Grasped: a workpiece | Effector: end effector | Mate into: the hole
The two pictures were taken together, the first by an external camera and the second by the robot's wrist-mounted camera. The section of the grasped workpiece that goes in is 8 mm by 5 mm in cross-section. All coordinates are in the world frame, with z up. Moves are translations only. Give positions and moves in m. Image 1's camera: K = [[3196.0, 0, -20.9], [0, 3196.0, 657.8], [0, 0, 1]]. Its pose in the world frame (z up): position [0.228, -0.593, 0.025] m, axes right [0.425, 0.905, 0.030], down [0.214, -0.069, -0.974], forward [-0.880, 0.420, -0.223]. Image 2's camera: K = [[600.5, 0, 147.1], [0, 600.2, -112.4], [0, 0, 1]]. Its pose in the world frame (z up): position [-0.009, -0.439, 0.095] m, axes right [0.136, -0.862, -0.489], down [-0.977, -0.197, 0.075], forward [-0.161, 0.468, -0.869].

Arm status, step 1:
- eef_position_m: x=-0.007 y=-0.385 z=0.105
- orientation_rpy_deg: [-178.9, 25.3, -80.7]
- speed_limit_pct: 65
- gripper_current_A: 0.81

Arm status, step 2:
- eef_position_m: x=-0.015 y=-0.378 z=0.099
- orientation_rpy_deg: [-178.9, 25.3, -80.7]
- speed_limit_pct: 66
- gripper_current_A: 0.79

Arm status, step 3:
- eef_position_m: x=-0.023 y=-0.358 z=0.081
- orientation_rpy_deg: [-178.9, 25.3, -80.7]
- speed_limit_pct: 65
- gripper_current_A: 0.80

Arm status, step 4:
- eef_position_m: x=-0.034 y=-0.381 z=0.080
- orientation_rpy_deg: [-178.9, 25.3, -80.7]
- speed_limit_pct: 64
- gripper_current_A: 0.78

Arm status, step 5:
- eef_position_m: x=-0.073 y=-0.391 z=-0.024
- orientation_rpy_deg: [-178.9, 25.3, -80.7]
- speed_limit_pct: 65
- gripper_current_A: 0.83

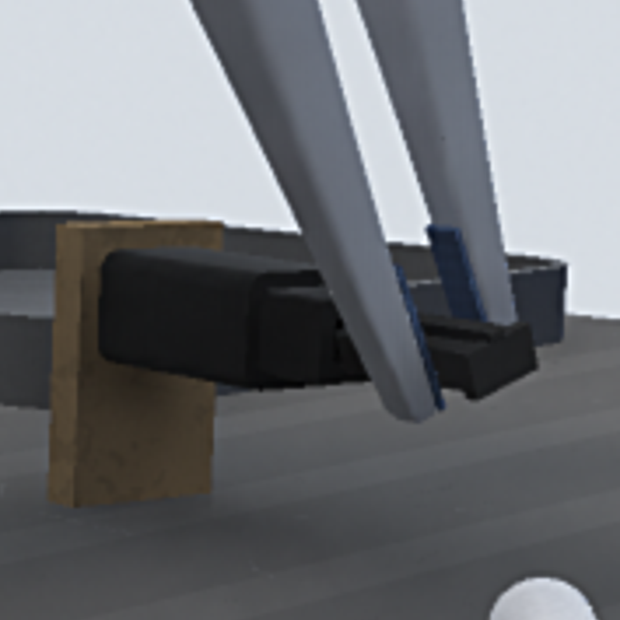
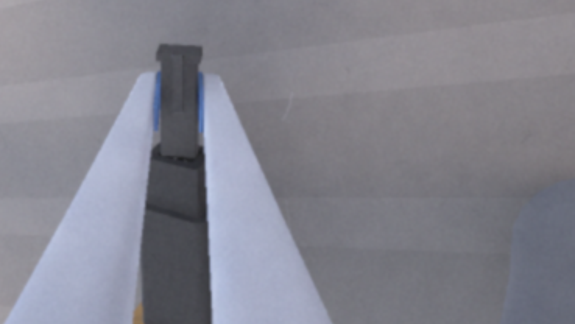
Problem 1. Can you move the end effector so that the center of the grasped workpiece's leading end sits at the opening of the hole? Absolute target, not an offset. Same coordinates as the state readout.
x=-0.073 y=-0.391 z=-0.024
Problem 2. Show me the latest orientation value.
[-178.9, 25.3, -80.7]
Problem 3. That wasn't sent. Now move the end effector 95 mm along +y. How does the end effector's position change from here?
x=0.000 y=0.095 z=0.000
